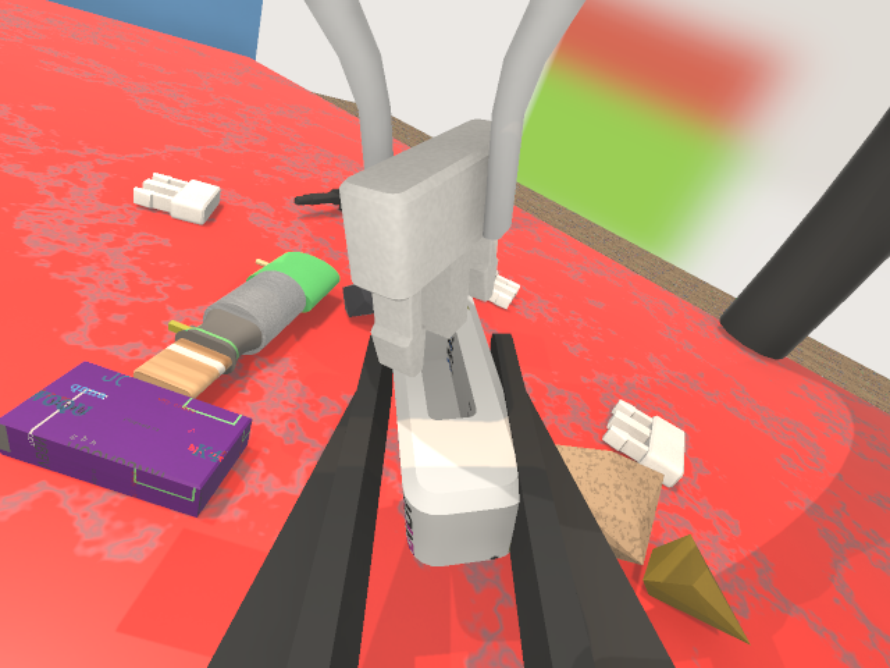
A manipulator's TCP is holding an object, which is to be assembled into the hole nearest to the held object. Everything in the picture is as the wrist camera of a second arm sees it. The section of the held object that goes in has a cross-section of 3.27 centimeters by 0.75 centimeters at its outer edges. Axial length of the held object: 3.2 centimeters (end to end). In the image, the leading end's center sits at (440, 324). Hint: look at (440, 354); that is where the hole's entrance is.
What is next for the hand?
Roll the object 39.7° anticlockwise, as seen from its tail end. Then guide it straight in.
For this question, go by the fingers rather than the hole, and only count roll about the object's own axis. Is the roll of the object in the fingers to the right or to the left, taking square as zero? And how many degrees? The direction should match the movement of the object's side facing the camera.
27.3° left
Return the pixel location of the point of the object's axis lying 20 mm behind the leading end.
(442, 227)
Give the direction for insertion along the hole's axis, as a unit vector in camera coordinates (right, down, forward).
[-0.01, 0.77, 0.64]
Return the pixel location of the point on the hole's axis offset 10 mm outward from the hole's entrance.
(441, 314)
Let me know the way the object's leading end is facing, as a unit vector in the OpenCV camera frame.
[-0.01, 0.76, 0.65]
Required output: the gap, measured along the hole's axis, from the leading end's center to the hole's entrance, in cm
0.7
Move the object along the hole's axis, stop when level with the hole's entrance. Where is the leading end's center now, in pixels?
(440, 354)
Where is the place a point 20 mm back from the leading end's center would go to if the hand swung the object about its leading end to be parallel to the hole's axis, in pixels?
(442, 227)
